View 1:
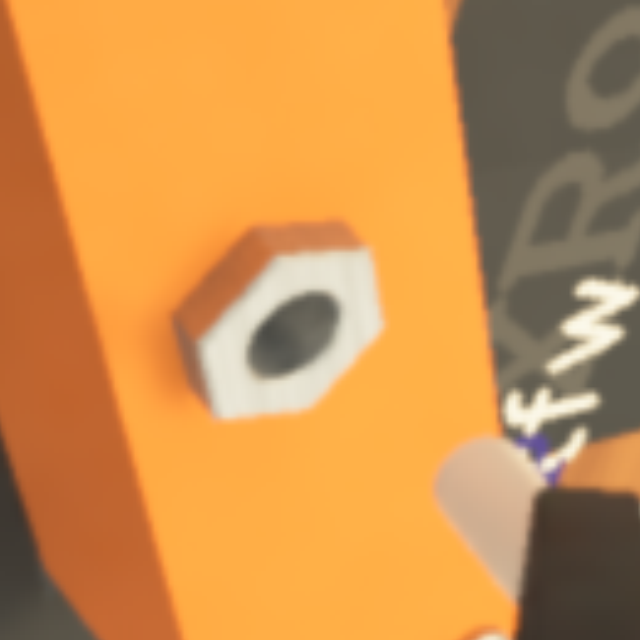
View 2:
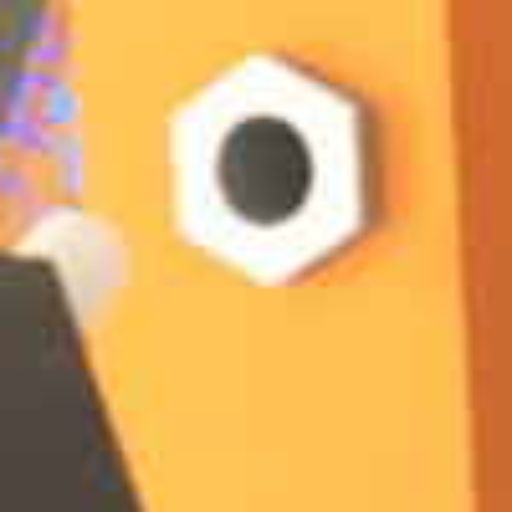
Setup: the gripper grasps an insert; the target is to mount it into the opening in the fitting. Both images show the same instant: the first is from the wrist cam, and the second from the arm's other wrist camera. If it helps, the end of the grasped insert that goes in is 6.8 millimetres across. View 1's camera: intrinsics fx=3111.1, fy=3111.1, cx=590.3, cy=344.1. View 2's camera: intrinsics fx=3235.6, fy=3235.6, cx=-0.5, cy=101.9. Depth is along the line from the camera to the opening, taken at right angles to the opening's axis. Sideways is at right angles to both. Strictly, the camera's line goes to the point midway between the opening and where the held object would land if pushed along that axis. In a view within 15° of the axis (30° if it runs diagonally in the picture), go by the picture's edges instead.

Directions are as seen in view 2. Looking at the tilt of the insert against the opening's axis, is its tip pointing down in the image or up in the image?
Up

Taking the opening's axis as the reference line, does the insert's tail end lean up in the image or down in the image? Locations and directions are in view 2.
Down

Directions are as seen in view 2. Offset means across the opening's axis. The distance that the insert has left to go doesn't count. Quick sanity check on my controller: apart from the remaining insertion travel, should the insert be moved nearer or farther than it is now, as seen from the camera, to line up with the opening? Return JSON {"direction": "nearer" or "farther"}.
{"direction": "nearer"}

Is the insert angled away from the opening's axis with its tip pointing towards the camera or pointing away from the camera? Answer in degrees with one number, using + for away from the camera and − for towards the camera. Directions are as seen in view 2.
7

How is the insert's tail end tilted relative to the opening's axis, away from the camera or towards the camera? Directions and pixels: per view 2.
Towards

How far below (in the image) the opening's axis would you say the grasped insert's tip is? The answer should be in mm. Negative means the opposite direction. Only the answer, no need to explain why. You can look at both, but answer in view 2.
4.3

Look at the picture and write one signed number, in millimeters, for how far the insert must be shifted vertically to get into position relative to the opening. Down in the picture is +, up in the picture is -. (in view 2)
-4.3 mm
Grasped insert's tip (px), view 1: (479, 481)
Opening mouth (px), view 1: (295, 338)
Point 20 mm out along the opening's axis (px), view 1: (446, 507)
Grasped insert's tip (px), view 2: (80, 258)
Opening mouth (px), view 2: (263, 170)
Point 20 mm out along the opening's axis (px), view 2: (117, 188)
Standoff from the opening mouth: 22.6 mm
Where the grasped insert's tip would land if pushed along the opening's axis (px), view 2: (247, 232)
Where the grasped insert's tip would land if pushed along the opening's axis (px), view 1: (305, 287)

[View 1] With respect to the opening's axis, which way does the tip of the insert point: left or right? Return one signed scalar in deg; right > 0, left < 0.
2

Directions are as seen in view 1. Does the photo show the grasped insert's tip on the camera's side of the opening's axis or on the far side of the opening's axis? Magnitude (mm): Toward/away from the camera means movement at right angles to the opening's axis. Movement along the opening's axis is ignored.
3.7 mm to the camera's side

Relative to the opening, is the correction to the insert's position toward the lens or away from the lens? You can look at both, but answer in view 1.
Away from the lens
